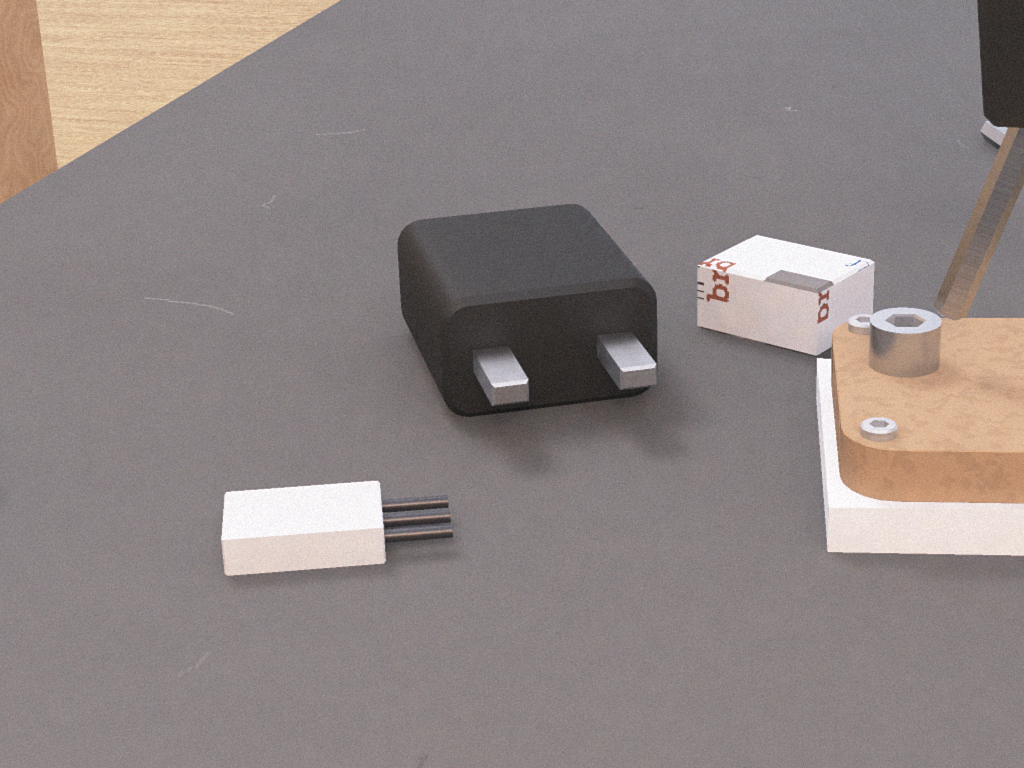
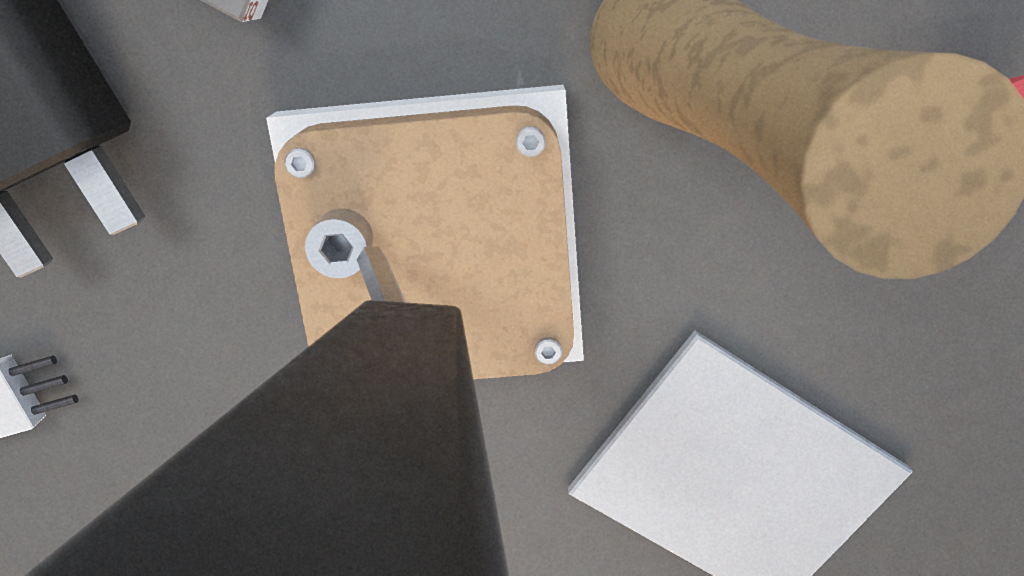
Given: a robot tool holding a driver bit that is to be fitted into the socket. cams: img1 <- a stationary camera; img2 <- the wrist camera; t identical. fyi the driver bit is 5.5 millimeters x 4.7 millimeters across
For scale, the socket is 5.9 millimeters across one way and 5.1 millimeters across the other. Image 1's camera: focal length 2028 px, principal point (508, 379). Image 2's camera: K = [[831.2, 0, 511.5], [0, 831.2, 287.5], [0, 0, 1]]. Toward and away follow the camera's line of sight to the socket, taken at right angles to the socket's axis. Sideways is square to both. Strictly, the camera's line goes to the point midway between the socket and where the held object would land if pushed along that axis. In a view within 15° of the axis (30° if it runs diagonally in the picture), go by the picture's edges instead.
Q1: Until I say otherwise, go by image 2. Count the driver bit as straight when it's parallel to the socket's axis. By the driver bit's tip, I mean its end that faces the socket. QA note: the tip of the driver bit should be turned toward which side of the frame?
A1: Right

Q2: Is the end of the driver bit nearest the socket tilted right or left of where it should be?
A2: left

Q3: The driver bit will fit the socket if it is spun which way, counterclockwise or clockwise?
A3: counterclockwise

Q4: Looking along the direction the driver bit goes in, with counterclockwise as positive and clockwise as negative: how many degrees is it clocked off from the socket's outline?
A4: -9°

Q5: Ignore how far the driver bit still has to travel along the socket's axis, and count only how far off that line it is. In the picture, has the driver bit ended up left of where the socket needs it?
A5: No
